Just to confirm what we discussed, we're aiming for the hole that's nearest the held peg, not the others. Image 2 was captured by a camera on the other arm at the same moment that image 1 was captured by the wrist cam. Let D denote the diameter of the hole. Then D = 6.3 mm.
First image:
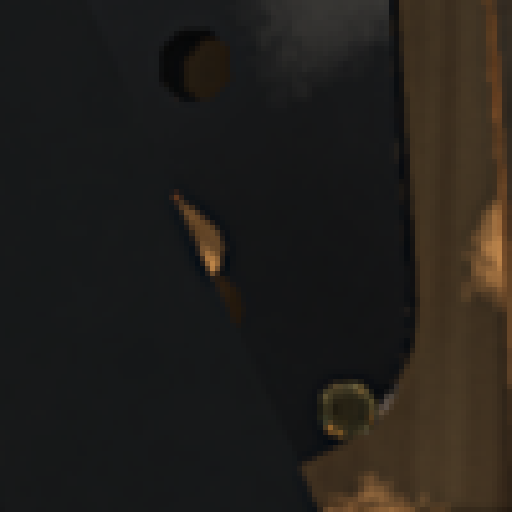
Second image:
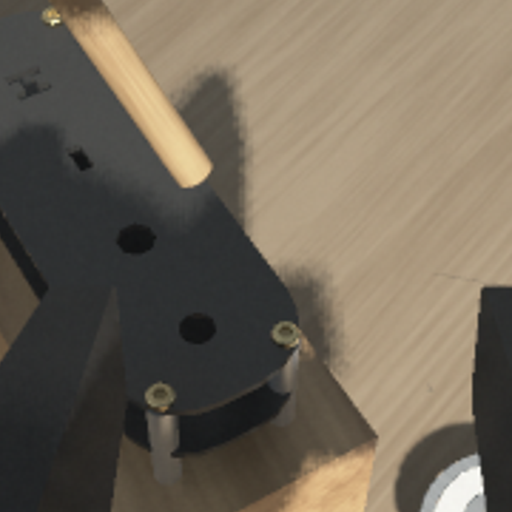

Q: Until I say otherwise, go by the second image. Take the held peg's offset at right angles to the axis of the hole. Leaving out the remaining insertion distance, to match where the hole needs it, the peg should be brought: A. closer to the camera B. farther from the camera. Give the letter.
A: A
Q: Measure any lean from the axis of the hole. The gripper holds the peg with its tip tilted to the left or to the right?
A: The tip is tilted to the right.
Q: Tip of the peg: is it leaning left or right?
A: Right.
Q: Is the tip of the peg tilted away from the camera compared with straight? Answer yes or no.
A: no
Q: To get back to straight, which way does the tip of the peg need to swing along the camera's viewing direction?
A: Away from the camera
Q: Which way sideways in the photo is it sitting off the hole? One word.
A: right
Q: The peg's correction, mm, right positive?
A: -0.8 mm
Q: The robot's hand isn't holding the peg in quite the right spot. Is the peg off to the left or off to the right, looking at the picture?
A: It's off to the right.
